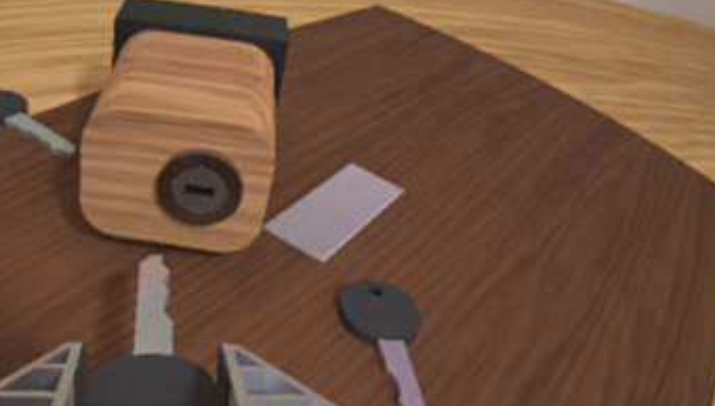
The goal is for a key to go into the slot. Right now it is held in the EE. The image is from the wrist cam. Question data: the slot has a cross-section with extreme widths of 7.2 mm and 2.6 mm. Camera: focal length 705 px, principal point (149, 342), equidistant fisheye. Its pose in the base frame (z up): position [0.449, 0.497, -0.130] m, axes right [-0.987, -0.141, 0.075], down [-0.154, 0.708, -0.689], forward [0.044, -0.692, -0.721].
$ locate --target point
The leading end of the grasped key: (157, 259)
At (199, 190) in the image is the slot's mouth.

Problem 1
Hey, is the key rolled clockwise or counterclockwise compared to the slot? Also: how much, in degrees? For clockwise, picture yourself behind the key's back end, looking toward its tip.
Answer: counterclockwise, 4 degrees
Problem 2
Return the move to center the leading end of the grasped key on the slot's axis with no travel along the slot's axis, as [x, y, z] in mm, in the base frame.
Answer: [-6.7, 0.0, 3.5]
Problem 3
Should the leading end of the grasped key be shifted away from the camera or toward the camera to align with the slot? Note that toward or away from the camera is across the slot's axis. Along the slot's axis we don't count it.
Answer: toward
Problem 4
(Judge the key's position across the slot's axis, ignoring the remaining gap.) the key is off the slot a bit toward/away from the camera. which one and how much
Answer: away, 3.8 mm
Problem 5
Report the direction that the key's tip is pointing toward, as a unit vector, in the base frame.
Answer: [0.10, -0.99, -0.11]
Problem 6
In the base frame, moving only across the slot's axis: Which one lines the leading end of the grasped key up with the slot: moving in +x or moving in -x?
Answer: -x
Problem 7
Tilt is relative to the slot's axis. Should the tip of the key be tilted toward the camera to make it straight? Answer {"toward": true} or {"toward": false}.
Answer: {"toward": true}
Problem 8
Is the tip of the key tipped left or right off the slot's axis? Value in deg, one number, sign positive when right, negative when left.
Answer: -6
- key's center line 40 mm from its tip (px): (152, 389)
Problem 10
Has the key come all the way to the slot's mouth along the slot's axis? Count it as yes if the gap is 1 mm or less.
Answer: no
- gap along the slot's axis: 23.7 mm
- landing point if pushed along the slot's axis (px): (170, 198)
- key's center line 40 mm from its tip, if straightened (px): (126, 403)
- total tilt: 9 degrees
